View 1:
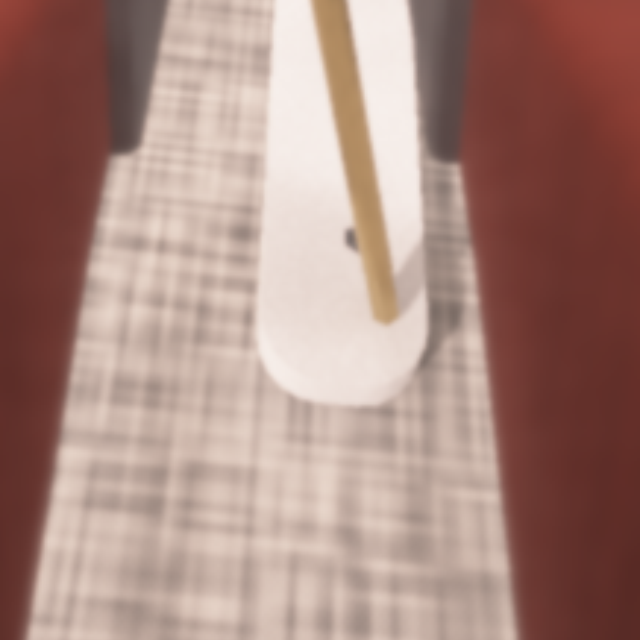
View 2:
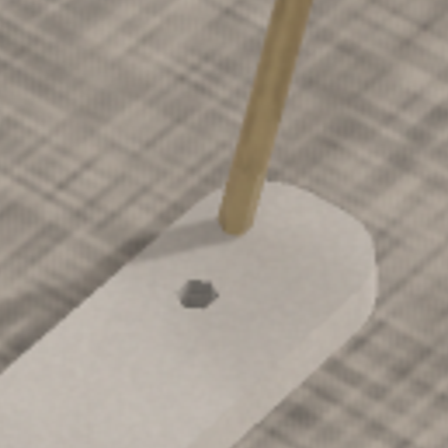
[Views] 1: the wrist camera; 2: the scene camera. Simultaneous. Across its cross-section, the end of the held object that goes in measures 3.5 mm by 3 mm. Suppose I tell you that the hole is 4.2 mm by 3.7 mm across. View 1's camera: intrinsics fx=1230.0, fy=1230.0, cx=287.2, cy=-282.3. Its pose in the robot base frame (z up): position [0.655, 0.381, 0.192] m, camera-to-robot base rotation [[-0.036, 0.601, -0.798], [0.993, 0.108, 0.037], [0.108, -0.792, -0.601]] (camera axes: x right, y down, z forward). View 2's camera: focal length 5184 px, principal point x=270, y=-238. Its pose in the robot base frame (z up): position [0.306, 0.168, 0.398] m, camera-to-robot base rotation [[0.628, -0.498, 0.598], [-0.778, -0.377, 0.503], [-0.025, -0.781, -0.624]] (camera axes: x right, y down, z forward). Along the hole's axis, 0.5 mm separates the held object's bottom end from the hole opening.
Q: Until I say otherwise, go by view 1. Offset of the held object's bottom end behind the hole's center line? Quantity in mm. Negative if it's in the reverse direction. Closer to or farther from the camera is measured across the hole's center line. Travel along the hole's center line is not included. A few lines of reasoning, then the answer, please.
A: View 1: leading end at x=386, y=312, hole at x=360, y=238
View 2: leading end at x=234, y=223, hole at x=196, y=294
Let g be the gap along the axis, d the offset away from view 1's camera, and s the offset to the right in view 1
s ≈ 5.4 mm
In view 1 it looks -6.8 mm out along the axis: 0.52 g + 0.85 d - 0.03 s = -6.8
In view 2 it looks 6.5 mm out along the axis: 0.71 g - 0.37 d + 0.59 s = 6.5
Solving: g = 0.5 mm, d = -8.1 mm
Final answer: -8.1

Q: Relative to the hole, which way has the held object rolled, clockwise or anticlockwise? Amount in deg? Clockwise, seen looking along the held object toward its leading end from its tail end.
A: anticlockwise, 1°

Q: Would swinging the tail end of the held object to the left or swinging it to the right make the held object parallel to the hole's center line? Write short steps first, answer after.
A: Leading end at x=386, y=312
50 mm back along its center line: x=336, y=40
If it were straight, that would be at x=469, y=44
The difference has a component of 129.3 px to the left
At about 10.82 px/mm, that's 129.3 / 10.82 = 12.0 mm
Its tail end leans asin(12.0 / 50) = 14° that way, so its leading end points to the right
Final answer: right

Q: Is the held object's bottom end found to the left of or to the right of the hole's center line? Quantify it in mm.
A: right, 5.4 mm
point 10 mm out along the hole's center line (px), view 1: x=372, y=193
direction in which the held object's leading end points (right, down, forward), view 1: [0.14, 0.80, 0.59]
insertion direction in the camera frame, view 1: [-0.11, 0.79, 0.60]
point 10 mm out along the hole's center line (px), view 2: x=193, y=217
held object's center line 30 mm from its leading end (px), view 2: x=286, y=28
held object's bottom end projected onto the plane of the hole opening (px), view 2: x=234, y=227
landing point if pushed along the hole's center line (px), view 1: x=385, y=314

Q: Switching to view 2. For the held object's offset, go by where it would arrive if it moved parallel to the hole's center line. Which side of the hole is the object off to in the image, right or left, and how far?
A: Right, 3.9 mm

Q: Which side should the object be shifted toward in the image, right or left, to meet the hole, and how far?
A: Left, 3.9 mm

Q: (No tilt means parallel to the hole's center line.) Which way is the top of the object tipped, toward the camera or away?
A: toward

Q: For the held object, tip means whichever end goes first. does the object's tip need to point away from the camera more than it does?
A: no
